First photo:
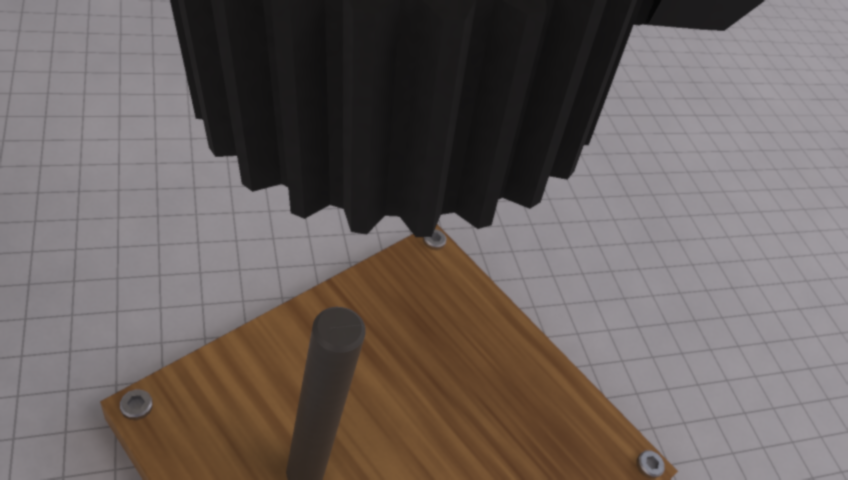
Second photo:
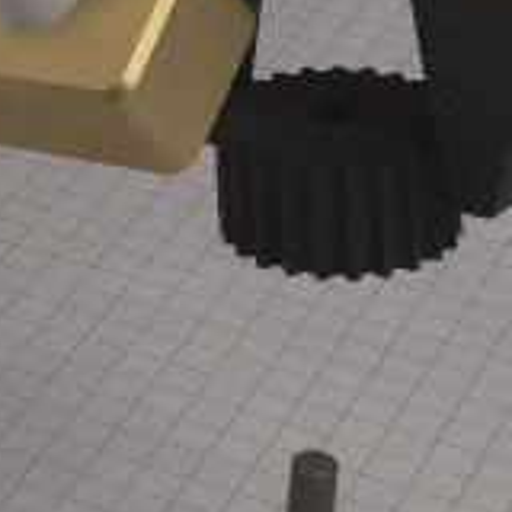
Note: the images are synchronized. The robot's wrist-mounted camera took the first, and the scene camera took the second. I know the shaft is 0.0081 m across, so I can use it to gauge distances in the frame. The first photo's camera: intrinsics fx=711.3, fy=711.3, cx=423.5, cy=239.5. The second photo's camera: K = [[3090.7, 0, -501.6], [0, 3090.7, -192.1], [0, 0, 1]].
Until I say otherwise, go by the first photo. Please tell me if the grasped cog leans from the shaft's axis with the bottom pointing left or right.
Right
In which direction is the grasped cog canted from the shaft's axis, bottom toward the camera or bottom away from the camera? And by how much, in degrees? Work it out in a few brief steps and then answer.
If it were straight, the grasped cog would be seen about 52° from end-on
It's seen about 51° from end-on
Its top leans 52 - 51 = 1° toward the camera, so its bottom points away from the camera
=> Away, 1°
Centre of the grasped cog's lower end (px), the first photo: (397, 82)
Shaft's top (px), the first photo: (339, 326)
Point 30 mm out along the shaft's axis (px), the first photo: (371, 193)
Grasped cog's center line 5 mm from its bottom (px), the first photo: (401, 40)
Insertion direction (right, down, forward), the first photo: [-0.21, 0.62, 0.76]
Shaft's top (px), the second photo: (315, 460)
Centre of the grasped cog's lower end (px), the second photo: (339, 227)
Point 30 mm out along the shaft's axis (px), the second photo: (330, 313)
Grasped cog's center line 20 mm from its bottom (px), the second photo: (336, 119)
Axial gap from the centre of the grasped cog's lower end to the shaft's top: 46.8 mm
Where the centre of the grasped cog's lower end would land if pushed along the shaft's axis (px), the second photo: (315, 460)
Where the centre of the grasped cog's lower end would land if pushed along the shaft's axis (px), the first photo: (339, 326)
